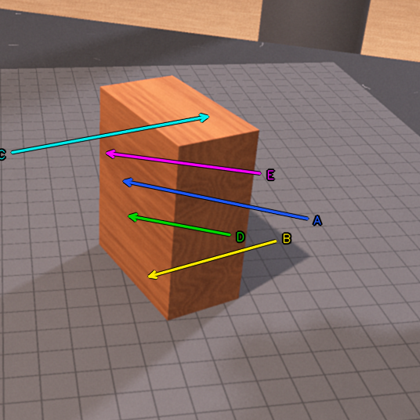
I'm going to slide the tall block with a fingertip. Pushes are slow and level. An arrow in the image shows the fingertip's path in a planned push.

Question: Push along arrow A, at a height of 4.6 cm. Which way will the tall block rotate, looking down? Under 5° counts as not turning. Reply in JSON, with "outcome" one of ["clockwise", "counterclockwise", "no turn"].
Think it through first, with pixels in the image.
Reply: The push goes from [307, 218] to [124, 181].
In the image, it goes mostly left.
The center of mass is at [170, 193]. Projected to the push's height, it's at [172, 158].
The push's line passes below the center of mass.
Pushing left, below the center of mass, turns it clockwise.
Answer: {"outcome": "clockwise"}
